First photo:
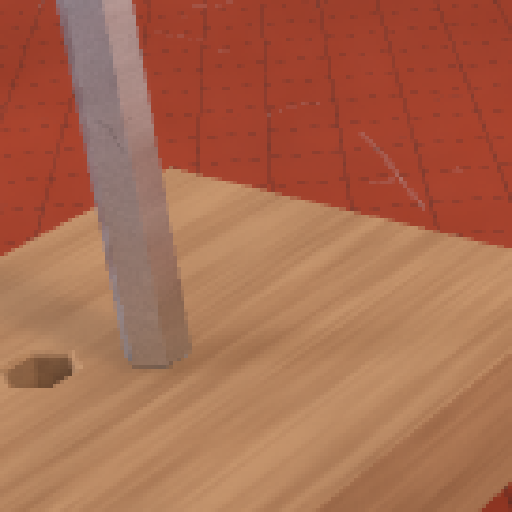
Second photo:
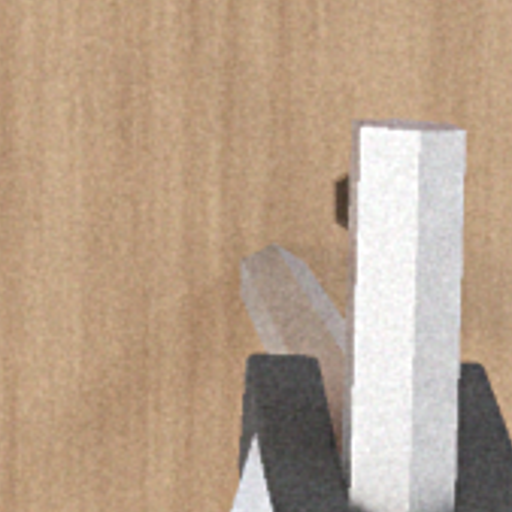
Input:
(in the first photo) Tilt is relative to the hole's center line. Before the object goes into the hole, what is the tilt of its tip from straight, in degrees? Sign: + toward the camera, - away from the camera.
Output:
+2°

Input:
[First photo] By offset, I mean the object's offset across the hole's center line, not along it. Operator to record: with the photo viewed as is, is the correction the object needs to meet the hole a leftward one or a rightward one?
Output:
Leftward

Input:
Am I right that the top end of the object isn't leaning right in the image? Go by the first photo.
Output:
Yes

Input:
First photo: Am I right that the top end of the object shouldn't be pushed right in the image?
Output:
No

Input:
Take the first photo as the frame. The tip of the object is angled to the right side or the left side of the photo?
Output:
It is angled to the right side.
